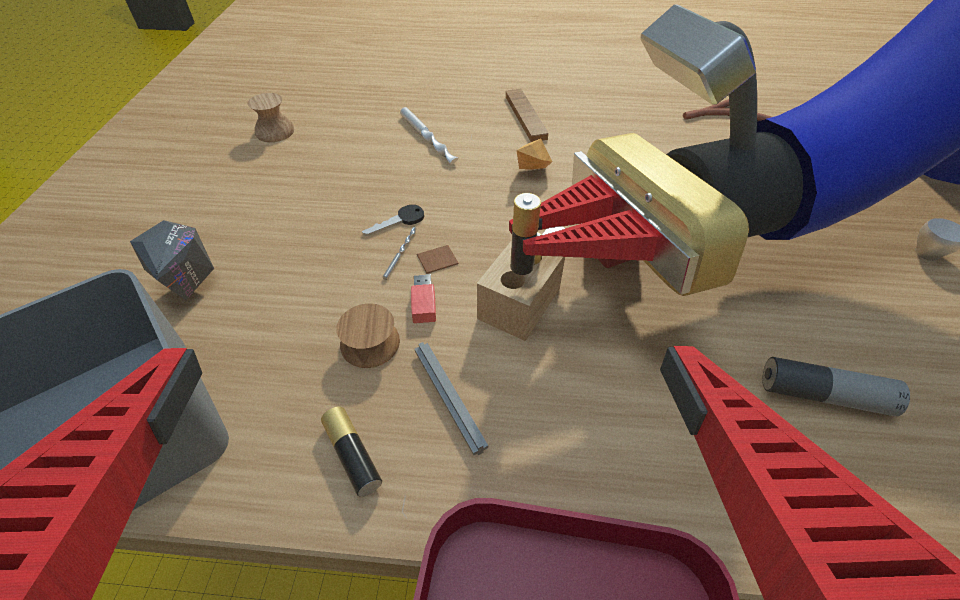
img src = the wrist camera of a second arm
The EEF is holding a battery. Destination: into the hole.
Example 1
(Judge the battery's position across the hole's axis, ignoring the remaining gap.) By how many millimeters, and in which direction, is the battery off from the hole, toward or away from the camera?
1.4 mm toward the camera
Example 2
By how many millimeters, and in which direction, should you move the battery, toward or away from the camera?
1.4 mm away from the camera
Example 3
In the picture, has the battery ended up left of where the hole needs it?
No
